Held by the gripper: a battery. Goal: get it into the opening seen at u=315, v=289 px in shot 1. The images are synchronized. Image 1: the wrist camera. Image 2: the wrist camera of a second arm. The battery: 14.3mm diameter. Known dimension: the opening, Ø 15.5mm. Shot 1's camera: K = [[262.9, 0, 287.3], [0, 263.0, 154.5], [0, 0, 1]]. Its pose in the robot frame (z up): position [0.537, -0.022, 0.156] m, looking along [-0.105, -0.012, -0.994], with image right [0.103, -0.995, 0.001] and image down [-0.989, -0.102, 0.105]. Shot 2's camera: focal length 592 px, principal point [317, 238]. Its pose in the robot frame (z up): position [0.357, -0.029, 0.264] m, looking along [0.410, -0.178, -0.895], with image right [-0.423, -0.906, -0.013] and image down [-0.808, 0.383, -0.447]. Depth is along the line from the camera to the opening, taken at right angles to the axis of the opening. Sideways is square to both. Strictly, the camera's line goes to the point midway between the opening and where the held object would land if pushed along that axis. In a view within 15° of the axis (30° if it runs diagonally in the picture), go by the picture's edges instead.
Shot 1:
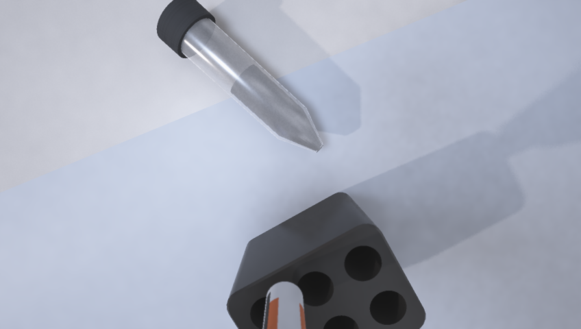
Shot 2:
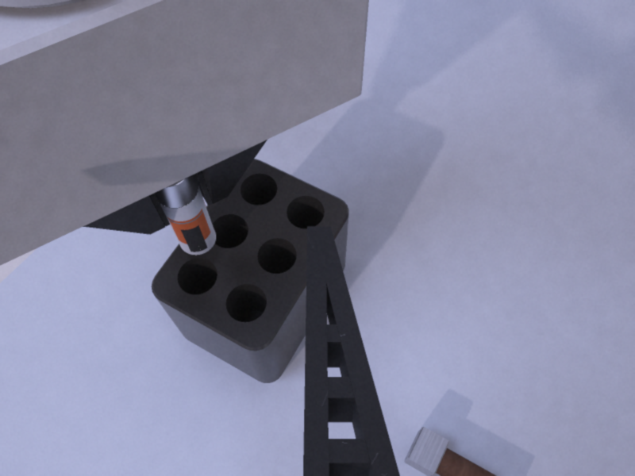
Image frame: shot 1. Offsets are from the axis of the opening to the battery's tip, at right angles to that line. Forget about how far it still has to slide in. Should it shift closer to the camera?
No
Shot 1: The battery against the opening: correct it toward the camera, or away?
away
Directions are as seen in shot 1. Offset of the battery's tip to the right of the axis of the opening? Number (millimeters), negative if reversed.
-12.6
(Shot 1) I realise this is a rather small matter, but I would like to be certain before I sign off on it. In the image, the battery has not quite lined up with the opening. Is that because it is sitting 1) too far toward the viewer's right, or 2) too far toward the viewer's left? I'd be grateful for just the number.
2
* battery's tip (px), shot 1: [284, 298]
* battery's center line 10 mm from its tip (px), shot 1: [284, 316]
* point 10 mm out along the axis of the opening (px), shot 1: [318, 305]
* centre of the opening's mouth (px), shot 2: [229, 231]
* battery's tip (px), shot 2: [197, 238]
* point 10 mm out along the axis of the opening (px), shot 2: [225, 219]
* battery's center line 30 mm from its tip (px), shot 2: [181, 199]
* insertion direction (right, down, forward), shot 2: [0.01, 0.45, 0.89]
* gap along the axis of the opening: 6.1 mm
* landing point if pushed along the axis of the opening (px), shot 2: [200, 245]
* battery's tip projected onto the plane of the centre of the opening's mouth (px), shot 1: [284, 288]
